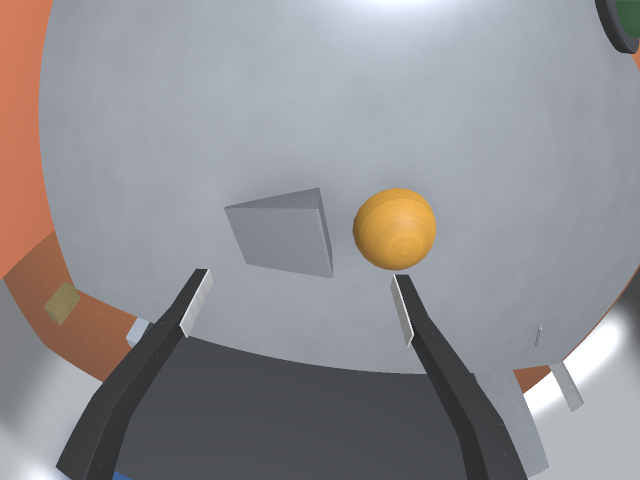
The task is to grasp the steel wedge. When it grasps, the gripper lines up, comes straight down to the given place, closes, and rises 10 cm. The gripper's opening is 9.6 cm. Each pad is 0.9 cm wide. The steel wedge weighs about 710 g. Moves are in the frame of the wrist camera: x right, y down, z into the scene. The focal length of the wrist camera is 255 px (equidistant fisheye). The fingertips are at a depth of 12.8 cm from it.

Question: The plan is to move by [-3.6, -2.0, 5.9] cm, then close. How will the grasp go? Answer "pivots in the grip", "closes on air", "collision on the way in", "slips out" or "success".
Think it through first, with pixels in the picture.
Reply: Open fingertips: [200, 238] and [321, 241]
Their height above the table: 2.2 cm
Way in: a finger hits the steel wedge at [324, 248].
Answer: collision on the way in

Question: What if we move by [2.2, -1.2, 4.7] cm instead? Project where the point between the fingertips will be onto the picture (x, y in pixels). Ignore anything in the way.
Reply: [336, 252]

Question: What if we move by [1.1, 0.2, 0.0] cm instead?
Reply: [320, 284]

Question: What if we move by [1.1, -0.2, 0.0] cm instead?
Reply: [321, 276]

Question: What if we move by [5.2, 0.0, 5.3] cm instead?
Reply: [376, 268]
